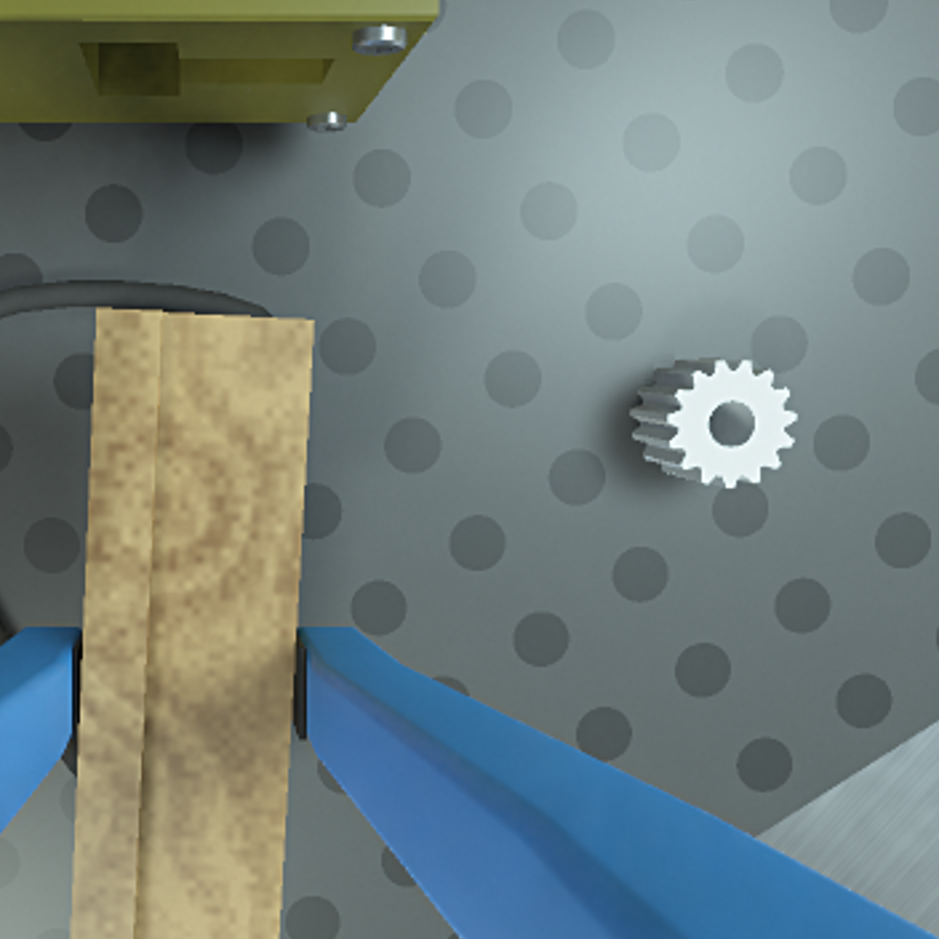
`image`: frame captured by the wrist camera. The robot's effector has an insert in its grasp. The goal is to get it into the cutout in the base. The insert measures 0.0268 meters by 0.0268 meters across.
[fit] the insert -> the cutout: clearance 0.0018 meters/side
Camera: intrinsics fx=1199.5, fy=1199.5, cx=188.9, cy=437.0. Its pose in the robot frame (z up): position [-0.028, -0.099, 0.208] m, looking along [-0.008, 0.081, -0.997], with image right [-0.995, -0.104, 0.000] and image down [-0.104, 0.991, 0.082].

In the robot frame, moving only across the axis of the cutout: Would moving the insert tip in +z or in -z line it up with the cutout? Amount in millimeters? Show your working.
Move right ≈ 0.1 mm, along [-0.99, -0.10, 0.02]
Move away from the camera ≈ -1.8 mm, along [-0.02, 0.00, -1.00]
z: 0.1 × 0.02 + -1.8 × -1.0 = 1.8 mm
Final answer: +z, 1.8 mm
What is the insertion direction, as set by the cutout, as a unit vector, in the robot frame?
[0.10, -0.99, 0.00]
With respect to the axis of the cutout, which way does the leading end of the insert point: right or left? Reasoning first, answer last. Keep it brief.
Leading end at (207, 315)
50 mm back along its center line: (188, 690)
If it were straight, that would be at (206, 690)
The difference has a component of 17.5 px left
At about 7.47 px/mm, that's 17.5 / 7.47 = 2.3 mm
Its rear end leans asin(2.3 / 50) = 3° that way, so its leading end points right
Final answer: Right
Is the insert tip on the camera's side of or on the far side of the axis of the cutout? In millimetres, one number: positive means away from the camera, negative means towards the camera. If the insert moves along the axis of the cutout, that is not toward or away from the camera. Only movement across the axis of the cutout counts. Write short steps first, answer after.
Leading end at (207, 315), cutout at (208, 71)
Gap along the axis ≈ 30.7 mm
Pushed straight in, it lands at (207, 74)
Its miss has a component of 3.1 px away from the camera
Scale that way ≈ 1.73 px/mm
Offset = 3.1 / 1.73 = 1.8 mm
Final answer: 1.8
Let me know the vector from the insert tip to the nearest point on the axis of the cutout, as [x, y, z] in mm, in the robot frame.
[-0.1, 0.0, 1.8]
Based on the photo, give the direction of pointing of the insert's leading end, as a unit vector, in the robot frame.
[0.06, -1.00, 0.00]
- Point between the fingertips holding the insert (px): (189, 668)
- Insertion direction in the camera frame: [0.00, -1.00, -0.08]
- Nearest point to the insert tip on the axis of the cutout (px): (208, 315)
